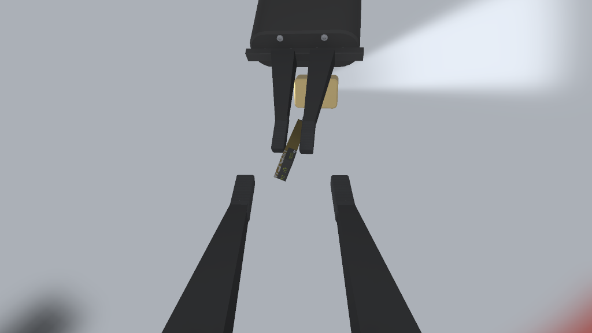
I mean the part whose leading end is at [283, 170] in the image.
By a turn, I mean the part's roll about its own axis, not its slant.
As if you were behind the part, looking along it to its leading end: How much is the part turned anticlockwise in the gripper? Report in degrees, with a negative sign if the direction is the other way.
21
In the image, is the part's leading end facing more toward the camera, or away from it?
toward
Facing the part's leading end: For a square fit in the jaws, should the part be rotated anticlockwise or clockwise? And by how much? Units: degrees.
anticlockwise, 21°
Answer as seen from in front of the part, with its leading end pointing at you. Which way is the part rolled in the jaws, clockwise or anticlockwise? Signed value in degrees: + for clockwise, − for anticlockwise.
21
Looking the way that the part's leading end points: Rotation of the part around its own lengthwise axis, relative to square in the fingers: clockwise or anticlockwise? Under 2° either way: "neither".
anticlockwise
